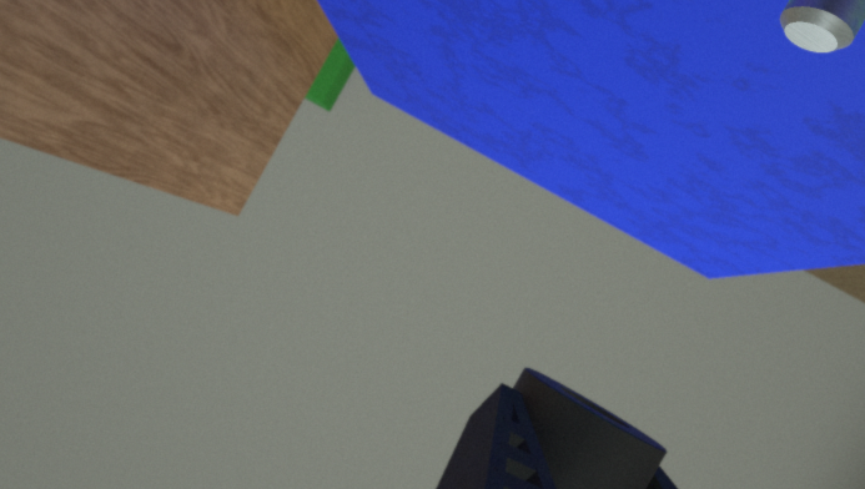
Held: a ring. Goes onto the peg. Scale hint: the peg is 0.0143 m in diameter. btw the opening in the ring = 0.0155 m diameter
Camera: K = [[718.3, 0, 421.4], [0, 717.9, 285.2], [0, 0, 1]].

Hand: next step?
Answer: It's lined up and straight, so slide it straight on.
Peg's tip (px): (810, 37)
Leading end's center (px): (594, 407)
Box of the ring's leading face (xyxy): [525, 366, 667, 451]
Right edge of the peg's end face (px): (836, 47)
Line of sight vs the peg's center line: 63 deg
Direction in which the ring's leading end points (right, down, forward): [0.49, -0.87, -0.03]
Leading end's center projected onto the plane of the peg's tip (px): (810, 36)
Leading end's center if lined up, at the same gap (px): (595, 407)
